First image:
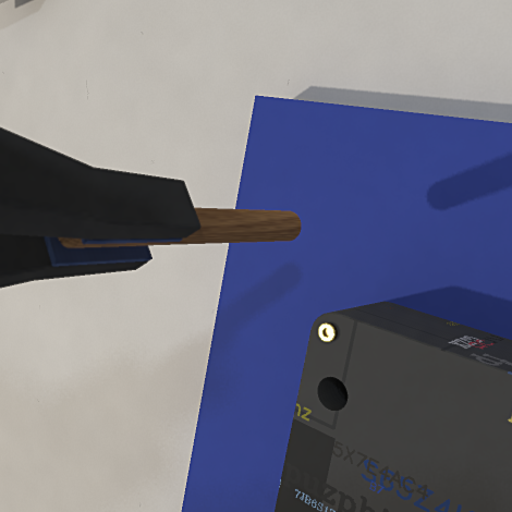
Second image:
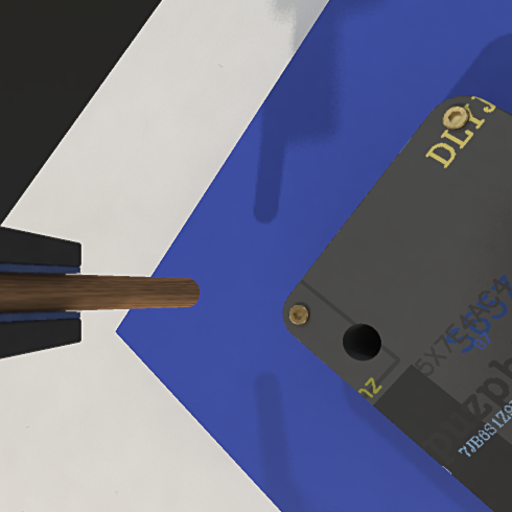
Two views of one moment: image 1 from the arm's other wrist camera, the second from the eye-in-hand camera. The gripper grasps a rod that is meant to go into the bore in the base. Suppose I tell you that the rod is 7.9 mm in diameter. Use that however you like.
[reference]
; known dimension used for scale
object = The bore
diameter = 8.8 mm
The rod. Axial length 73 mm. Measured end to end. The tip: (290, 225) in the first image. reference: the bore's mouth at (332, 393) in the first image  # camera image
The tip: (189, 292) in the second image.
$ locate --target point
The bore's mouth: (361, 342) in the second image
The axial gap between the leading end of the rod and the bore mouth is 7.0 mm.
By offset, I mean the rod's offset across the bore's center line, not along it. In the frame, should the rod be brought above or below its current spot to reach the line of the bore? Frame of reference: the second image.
Below
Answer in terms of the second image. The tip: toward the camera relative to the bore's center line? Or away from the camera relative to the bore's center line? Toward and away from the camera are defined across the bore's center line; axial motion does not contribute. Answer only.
Away
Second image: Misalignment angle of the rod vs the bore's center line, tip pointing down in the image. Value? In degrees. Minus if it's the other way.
0
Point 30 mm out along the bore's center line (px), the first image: (267, 419)
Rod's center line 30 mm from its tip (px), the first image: (218, 225)
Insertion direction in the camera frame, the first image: [0.65, 0.00, 0.76]
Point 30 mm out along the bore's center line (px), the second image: (312, 351)
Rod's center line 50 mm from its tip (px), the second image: (61, 292)
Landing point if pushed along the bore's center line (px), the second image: (202, 292)
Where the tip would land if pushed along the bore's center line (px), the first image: (304, 225)
